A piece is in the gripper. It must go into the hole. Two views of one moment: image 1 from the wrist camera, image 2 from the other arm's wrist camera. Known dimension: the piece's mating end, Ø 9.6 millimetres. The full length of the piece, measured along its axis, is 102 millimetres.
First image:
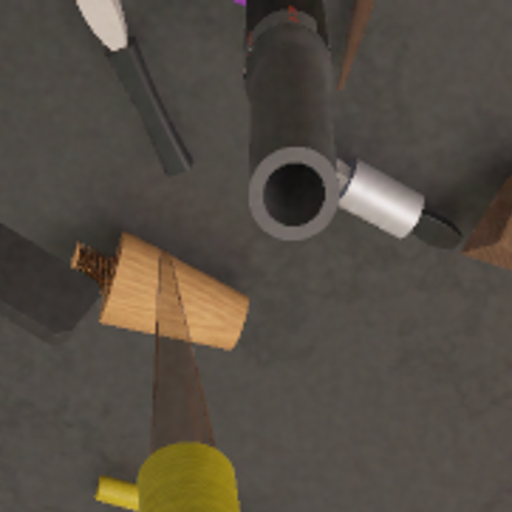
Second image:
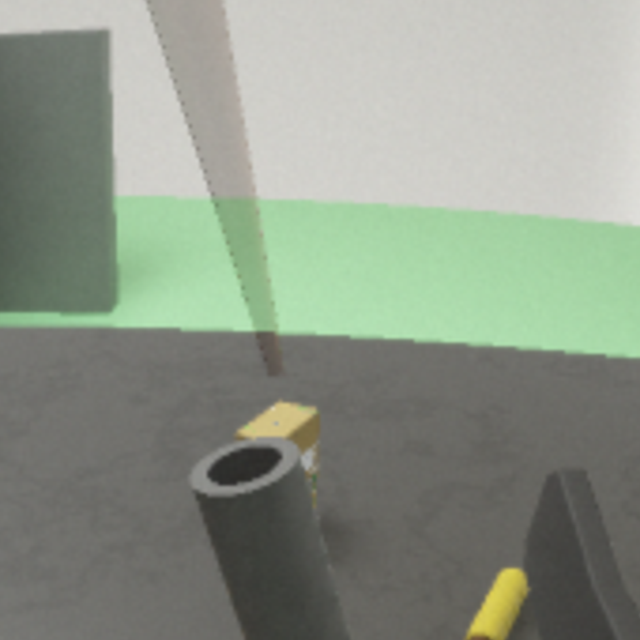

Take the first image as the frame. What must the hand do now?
Tilt the piece's back end 7 deg left and 4 deg closer to the camera, pivoting on its tip. Move the piece 21.5 mm right and 2.7 mm closer to the camera. Then guide it straight in.
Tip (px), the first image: [165, 256]
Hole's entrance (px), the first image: [294, 195]
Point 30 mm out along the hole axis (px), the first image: [298, 275]
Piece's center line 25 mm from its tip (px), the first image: [173, 345]
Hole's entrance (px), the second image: [244, 464]
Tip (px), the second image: [276, 374]
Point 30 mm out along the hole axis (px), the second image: [183, 269]
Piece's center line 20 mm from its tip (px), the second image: [236, 206]
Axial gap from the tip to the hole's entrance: 20.3 mm
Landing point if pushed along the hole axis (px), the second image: [317, 519]
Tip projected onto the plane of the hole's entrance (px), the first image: [172, 204]
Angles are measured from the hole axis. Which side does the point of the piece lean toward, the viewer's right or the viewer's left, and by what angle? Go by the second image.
The viewer's left, 3°
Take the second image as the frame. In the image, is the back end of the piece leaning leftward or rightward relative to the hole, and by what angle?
Rightward, 3°
